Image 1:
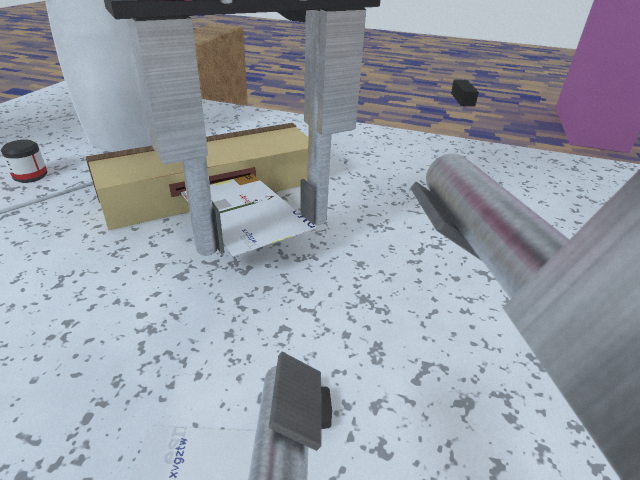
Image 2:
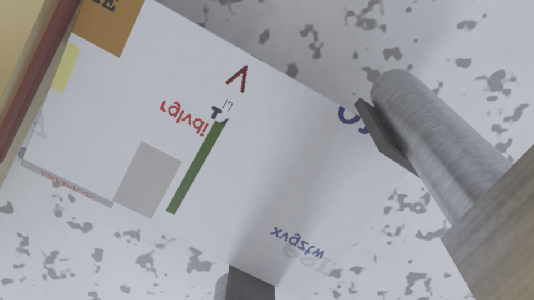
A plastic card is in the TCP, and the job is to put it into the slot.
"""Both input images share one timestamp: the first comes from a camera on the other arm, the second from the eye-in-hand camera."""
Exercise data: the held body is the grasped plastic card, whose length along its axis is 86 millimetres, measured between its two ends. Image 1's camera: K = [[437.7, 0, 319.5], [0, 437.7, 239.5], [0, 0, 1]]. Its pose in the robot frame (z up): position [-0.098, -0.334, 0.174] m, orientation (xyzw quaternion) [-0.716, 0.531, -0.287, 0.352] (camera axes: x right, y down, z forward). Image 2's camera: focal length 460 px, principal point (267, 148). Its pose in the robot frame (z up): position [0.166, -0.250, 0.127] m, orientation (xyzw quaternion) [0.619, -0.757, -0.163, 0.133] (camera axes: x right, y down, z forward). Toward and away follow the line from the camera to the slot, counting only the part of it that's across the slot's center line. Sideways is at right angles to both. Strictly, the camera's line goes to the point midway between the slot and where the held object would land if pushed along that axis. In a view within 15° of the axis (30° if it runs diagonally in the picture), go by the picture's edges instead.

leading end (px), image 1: (218, 183)
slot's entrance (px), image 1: (214, 182)
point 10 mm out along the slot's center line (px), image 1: (219, 188)
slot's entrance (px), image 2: (40, 71)
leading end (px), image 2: (55, 74)
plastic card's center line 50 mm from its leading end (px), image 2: (242, 171)
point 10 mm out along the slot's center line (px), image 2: (79, 93)
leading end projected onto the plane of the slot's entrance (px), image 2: (42, 66)
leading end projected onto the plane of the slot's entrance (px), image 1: (216, 181)
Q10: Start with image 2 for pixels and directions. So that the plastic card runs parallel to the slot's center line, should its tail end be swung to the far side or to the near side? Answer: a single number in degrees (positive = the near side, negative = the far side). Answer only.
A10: -4
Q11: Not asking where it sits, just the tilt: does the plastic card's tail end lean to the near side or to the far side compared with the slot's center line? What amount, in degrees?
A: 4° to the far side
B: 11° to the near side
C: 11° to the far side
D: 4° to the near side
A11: D
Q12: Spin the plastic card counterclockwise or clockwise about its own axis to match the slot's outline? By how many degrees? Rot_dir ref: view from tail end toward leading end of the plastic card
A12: 0°
